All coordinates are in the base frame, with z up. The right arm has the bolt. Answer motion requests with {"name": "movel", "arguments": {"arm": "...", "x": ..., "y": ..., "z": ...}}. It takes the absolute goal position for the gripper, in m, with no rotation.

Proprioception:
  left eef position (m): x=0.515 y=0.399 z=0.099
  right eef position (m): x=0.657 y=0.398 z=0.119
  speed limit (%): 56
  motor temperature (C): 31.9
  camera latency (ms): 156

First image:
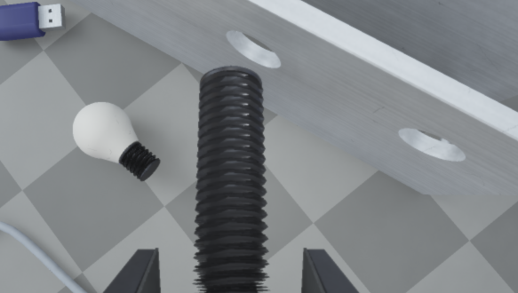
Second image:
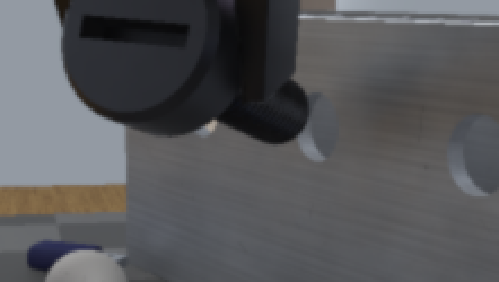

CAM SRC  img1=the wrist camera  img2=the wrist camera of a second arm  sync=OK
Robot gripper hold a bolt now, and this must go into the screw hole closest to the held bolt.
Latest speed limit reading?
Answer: 56%
